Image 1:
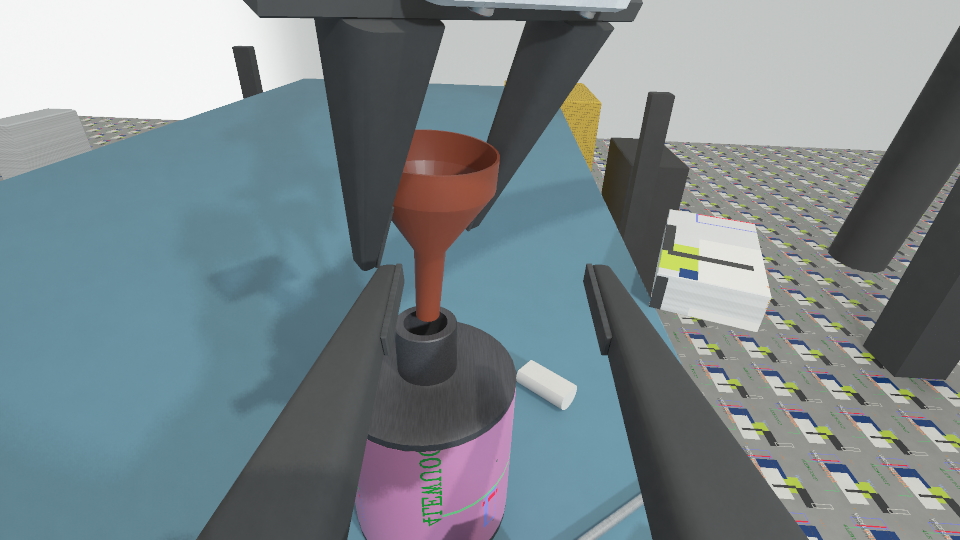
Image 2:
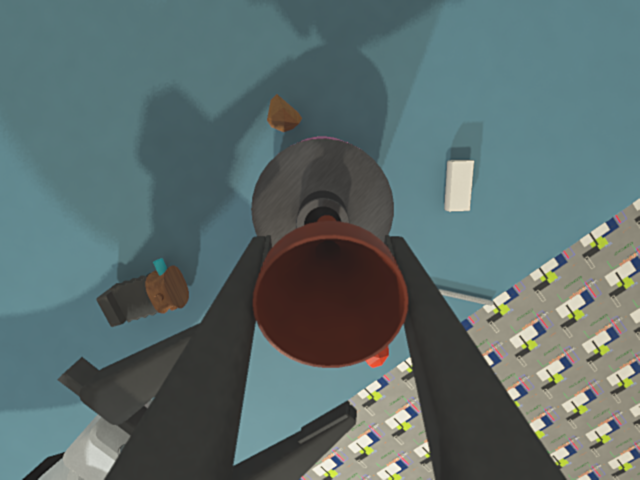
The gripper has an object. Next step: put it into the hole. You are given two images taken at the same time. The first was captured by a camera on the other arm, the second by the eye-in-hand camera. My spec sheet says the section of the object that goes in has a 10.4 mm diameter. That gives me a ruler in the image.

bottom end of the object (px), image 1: [427, 314]
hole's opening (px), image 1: [425, 321]
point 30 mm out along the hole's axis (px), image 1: [422, 247]
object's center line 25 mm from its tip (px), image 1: [429, 255]
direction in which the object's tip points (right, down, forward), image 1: [-0.09, 0.83, 0.55]
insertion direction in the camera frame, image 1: [-0.03, 0.87, 0.50]
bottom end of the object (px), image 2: [326, 225]
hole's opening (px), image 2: [322, 225]
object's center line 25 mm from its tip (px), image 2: [327, 249]
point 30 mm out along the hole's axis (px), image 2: [323, 247]
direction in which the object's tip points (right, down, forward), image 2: [0.00, -0.38, 0.93]
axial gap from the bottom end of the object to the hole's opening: 2.2 mm
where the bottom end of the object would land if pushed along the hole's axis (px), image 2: [326, 223]
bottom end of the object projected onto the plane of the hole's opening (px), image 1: [427, 319]
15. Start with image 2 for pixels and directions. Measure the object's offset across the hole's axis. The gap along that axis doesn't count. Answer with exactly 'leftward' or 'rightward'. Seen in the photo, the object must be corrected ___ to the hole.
leftward
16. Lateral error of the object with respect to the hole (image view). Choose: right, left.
Right
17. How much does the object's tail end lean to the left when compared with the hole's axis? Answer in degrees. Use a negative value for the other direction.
0.0
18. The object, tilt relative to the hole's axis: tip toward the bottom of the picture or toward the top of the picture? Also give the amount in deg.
up, 5.2°
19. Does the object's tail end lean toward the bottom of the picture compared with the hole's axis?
yes
